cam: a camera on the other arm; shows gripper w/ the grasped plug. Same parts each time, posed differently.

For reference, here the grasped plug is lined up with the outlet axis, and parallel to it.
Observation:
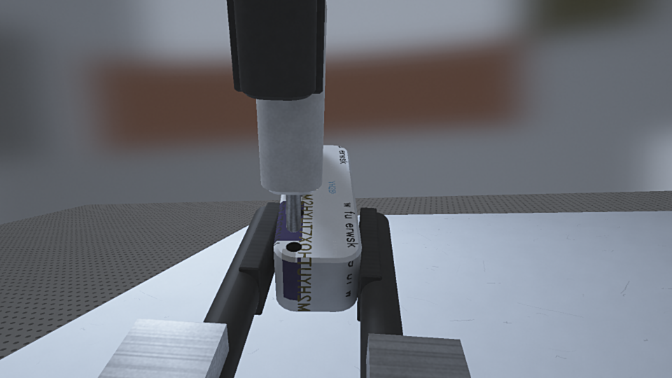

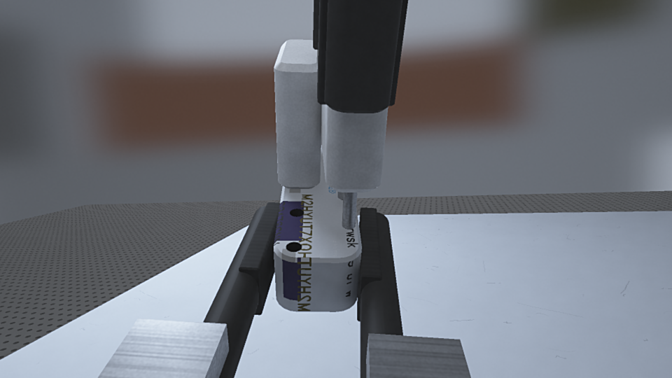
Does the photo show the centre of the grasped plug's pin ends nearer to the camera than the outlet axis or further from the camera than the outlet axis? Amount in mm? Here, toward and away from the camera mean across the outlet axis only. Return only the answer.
8 mm further
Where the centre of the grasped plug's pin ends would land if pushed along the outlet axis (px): (345, 216)

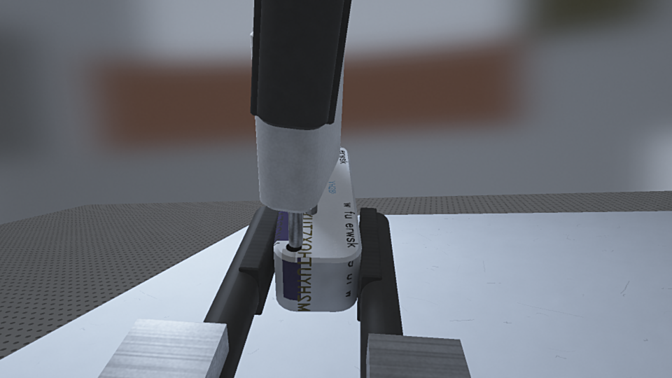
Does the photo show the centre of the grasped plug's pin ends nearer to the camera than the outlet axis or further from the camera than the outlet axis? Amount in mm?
0 mm
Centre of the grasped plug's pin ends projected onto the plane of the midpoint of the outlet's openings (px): (303, 228)
